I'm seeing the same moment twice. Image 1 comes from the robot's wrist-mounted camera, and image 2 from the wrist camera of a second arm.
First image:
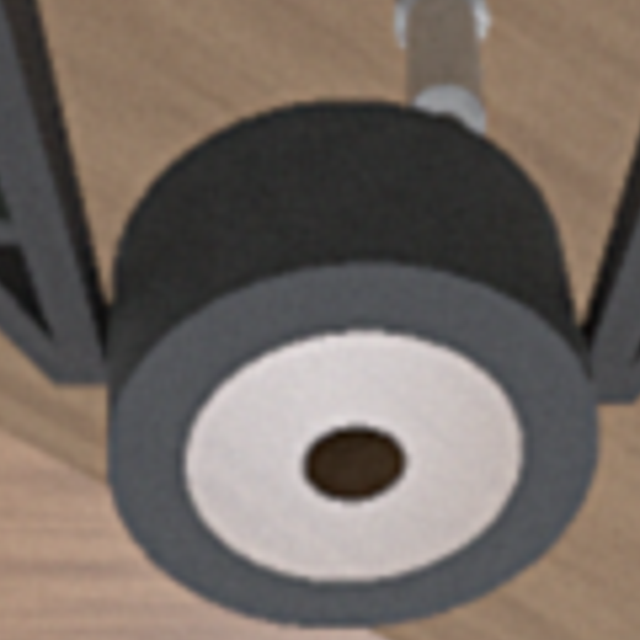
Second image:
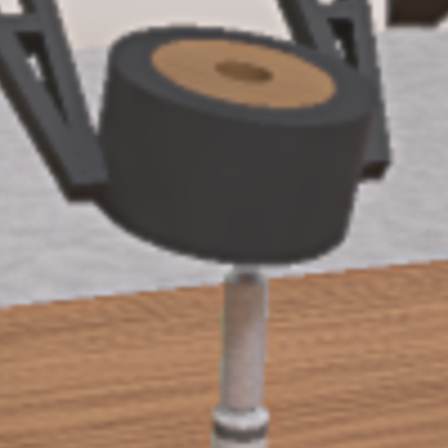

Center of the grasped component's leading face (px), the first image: [337, 290]
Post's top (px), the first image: [445, 132]
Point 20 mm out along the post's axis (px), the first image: [450, 246]
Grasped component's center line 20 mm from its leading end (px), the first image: [353, 454]
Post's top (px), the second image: [247, 267]
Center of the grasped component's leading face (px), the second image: [217, 209]
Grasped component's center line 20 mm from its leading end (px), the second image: [242, 79]
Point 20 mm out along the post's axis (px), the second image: [253, 141]
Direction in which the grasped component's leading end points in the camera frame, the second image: [-0.15, 0.89, 0.43]
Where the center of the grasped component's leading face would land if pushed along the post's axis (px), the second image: [214, 291]
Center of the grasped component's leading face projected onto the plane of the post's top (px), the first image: [340, 218]

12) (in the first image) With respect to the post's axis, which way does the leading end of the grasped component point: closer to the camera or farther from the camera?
Closer

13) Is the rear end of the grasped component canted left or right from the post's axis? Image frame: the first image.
Right

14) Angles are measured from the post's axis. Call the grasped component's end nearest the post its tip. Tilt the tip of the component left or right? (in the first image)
Right

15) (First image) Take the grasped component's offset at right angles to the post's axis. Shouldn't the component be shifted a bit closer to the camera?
Yes

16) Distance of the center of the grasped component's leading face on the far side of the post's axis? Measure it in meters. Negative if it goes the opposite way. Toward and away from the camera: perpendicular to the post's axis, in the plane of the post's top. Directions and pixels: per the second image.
-0.0111

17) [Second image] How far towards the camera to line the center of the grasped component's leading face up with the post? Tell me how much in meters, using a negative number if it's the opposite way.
-0.0111
